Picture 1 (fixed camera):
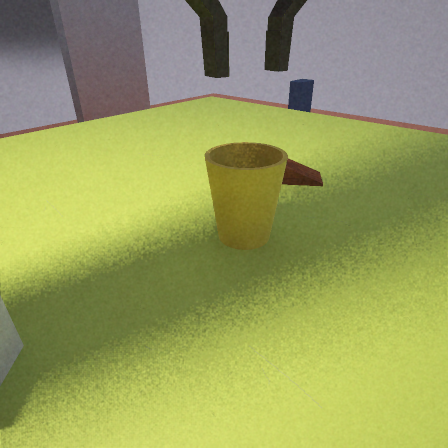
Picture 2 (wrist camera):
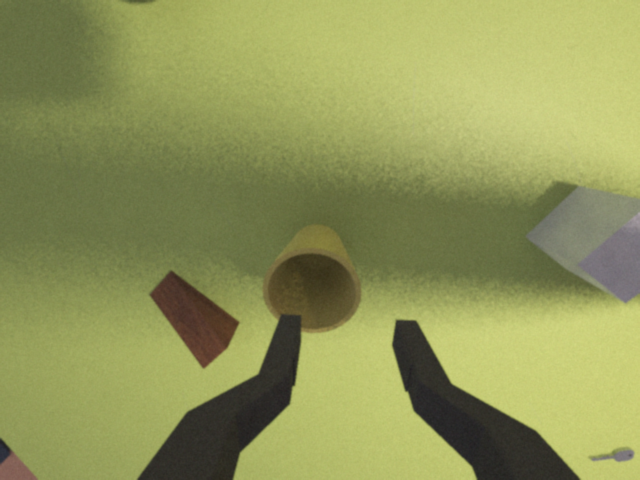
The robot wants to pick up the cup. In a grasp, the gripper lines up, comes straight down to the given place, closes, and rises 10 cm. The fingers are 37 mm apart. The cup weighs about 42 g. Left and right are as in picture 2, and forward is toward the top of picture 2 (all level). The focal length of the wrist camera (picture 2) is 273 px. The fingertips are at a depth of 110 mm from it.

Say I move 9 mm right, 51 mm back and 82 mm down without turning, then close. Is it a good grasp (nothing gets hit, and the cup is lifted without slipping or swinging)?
No.

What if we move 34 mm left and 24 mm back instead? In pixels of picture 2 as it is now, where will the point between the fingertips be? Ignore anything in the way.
(268, 371)

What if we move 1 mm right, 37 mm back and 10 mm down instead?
(346, 377)
